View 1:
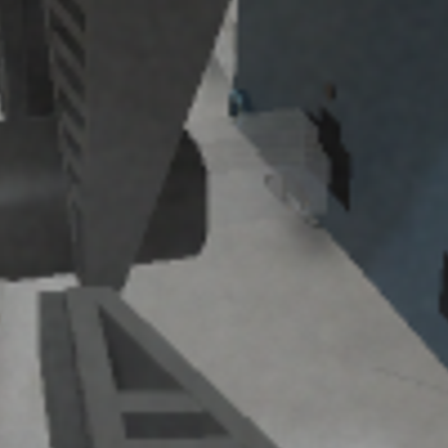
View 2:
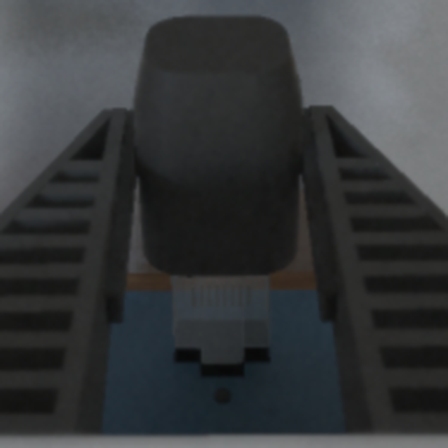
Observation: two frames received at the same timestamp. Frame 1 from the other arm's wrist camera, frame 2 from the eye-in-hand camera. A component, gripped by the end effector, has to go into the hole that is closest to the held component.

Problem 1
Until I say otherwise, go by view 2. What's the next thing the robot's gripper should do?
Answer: It's lined up and straight, so push it straight in.
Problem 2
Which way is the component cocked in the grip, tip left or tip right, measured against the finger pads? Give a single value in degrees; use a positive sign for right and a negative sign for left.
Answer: 0
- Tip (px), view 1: [308, 161]
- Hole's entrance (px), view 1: [327, 159]
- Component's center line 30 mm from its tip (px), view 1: [49, 194]
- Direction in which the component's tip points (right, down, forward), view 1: [0.98, -0.11, 0.16]
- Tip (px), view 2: [221, 328]
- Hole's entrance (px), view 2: [221, 341]
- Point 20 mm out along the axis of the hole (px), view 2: [220, 218]
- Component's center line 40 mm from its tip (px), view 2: [217, 59]
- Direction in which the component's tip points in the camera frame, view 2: [0.03, 0.89, 0.45]
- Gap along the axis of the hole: 2.3 mm
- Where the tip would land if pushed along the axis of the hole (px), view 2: [221, 341]
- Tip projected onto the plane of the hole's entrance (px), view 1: [327, 158]
